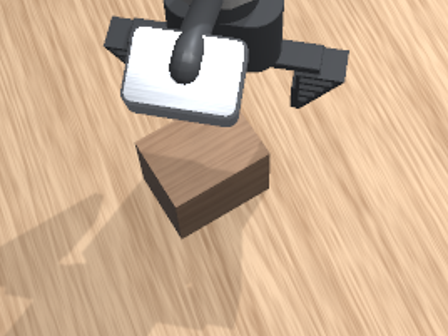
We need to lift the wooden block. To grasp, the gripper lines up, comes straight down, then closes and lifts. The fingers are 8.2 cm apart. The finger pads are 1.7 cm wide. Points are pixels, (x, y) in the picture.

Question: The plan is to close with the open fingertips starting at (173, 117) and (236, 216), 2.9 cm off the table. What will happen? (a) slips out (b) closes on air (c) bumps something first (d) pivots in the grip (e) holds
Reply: e
